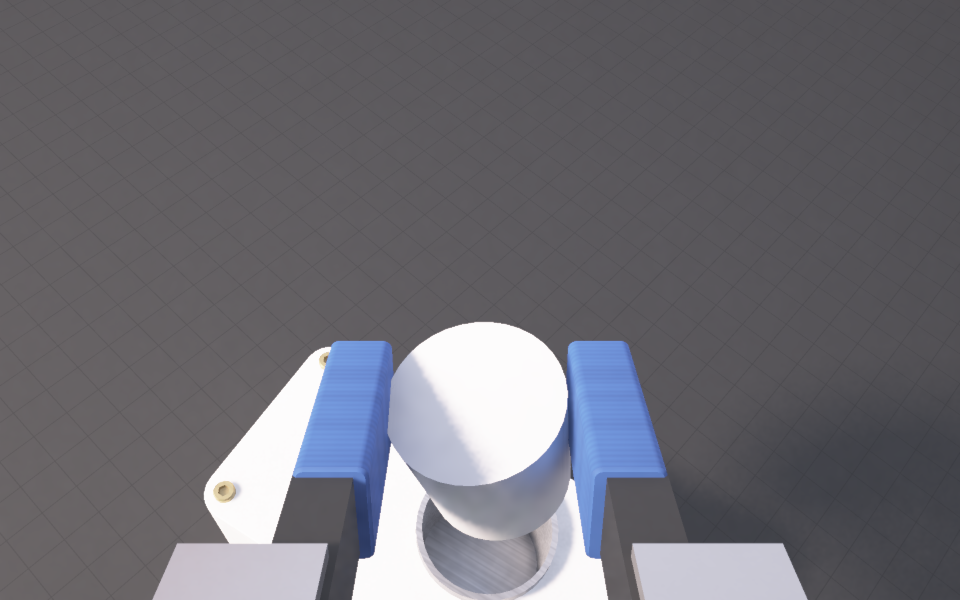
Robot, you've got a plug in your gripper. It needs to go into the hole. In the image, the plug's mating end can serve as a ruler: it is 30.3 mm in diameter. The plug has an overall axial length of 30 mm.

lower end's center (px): (499, 471)
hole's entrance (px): (487, 526)
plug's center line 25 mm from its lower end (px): (478, 411)
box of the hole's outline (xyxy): [422, 465, 552, 593]
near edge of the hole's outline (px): (472, 591)
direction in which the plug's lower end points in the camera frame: [0.16, 0.58, 0.79]
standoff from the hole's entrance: 35.7 mm
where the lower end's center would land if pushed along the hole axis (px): (486, 526)

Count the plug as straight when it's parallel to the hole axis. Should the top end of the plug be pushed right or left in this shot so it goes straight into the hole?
Right.

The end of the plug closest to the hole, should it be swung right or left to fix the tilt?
It should be swung left.
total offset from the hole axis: 0.2 mm
